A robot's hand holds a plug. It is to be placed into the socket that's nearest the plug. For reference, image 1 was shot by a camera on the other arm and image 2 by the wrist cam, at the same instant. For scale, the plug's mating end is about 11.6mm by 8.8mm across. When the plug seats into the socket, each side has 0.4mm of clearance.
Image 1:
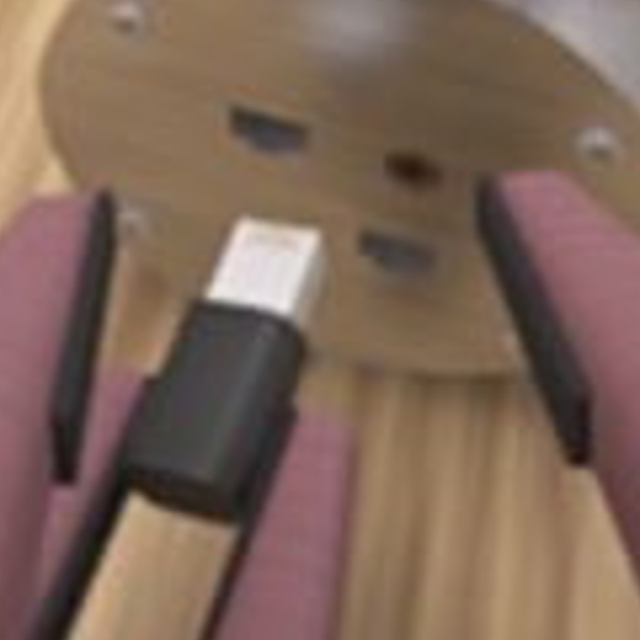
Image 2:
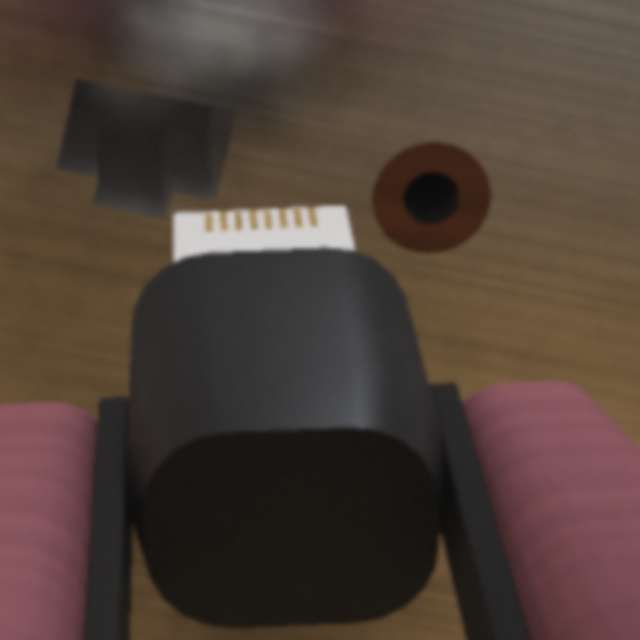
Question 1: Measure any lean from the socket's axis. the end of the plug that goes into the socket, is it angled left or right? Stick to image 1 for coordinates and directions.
right
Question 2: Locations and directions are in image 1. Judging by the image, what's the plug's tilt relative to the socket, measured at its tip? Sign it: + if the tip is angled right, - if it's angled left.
2°
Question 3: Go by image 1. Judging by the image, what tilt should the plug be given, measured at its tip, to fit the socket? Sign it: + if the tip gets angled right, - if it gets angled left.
-2°
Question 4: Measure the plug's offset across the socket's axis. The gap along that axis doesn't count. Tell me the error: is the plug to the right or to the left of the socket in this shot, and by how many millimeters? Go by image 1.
To the right, 7.7 millimeters
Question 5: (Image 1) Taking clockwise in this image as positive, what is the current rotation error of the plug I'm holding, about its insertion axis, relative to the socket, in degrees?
-15°
